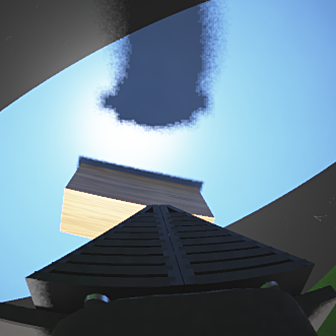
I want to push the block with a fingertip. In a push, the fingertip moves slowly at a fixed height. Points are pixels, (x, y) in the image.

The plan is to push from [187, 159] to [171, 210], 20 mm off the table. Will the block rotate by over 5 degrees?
Yes.
